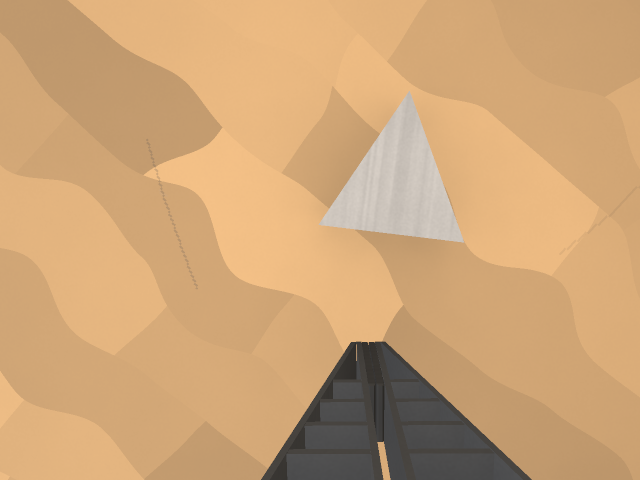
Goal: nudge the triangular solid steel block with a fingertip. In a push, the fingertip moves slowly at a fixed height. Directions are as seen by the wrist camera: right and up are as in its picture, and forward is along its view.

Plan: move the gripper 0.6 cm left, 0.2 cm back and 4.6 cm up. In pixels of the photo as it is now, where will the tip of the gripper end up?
[347, 212]

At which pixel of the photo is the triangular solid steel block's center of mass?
[392, 188]

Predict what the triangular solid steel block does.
It slides, and turns clockwise by about 25° (seen from above).
